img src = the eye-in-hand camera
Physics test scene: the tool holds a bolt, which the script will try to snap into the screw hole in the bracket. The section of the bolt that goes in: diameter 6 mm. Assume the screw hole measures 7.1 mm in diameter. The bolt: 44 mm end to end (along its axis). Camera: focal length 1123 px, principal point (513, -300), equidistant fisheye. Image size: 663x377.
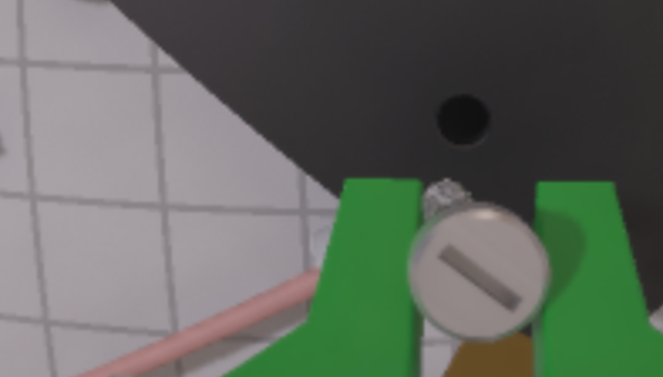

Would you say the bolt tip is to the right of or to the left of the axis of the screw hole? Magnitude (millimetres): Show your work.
Tip at (445, 203), screw hole at (462, 122)
Gap along the axis ≈ 24.1 mm
Pushed straight in, it lands at (450, 153)
Its miss has a component of 12.6 px left
Scale that way ≈ 7.22 px/mm
Offset = 12.6 / 7.22 = 1.7 mm
Answer: Left, 1.7 mm
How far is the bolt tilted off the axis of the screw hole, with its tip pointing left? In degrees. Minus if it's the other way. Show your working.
Tip at (445, 203)
30 mm back along its center line: (466, 248)
If it were straight, that would be at (437, 296)
The difference has a component of 29.7 px right
At about 10.86 px/mm, that's 29.7 / 10.86 = 2.7 mm
Its rear end leans asin(2.7 / 30) = 5° that way, so its tip points left
Answer: 5
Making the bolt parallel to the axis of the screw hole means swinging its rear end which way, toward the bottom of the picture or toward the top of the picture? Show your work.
Tip at (445, 203)
30 mm back along its center line: (466, 248)
If it were straight, that would be at (437, 296)
The difference has a component of 46.1 px toward the top of the picture
At about 9.72 px/mm, that's 46.1 / 9.72 = 4.7 mm
Its rear end leans asin(4.7 / 30) = 9° that way, so its tip points toward the bottom of the picture
Answer: Down
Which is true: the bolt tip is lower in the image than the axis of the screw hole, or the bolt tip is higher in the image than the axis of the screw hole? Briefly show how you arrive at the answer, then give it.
Tip at (445, 203), screw hole at (462, 122)
Gap along the axis ≈ 24.1 mm
Pushed straight in, it lands at (450, 153)
Its miss has a component of 31.3 px toward the bottom of the picture
Scale that way ≈ 6.83 px/mm
Offset = 31.3 / 6.83 = 4.6 mm
Answer: Lower
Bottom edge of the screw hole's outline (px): (463, 146)
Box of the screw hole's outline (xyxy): [437, 97, 488, 146]
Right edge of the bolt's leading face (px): (470, 203)
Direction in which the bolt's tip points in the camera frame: [-0.12, 0.30, 0.95]
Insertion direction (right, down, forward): [-0.03, 0.15, 0.99]
